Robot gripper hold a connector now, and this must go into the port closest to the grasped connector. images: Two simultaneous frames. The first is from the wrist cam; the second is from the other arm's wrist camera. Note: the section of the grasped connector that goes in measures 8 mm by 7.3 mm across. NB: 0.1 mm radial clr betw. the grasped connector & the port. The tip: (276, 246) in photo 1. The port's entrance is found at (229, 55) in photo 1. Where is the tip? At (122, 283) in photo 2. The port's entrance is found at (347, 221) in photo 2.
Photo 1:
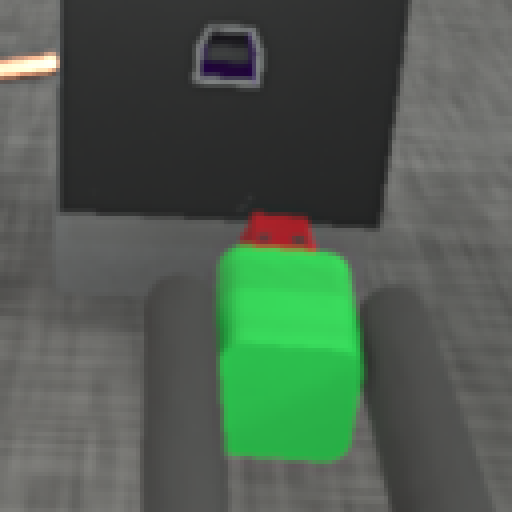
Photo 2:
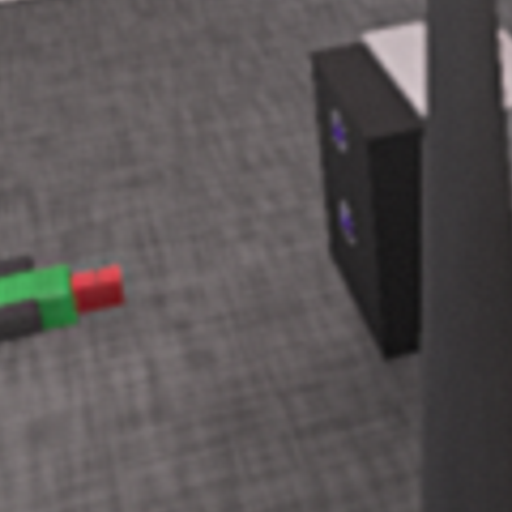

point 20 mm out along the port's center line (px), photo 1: (236, 101)
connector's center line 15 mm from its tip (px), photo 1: (281, 316)
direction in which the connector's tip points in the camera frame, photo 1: [0.08, -0.55, 0.83]
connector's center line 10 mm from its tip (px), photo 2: (82, 292)
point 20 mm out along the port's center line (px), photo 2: (273, 238)
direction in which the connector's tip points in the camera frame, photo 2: [0.96, -0.18, 0.20]
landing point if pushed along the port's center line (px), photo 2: (349, 230)
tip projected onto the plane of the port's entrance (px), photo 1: (242, 67)

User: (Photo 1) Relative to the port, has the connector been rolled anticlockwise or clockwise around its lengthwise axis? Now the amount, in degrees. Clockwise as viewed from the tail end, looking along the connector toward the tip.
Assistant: 0 degrees

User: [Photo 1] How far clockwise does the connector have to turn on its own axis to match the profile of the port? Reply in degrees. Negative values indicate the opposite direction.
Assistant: 0

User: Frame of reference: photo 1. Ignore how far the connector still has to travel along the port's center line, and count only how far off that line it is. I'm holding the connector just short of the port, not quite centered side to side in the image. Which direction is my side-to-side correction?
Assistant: Leftward.

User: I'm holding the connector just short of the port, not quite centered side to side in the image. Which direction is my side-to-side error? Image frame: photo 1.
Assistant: Rightward.

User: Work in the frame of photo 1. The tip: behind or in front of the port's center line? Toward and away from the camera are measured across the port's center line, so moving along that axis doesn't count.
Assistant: behind

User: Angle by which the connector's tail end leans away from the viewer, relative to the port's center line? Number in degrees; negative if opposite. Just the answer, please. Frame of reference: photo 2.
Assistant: 3

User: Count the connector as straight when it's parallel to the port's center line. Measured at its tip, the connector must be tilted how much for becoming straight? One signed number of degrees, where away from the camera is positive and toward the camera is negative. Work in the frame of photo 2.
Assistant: +3°
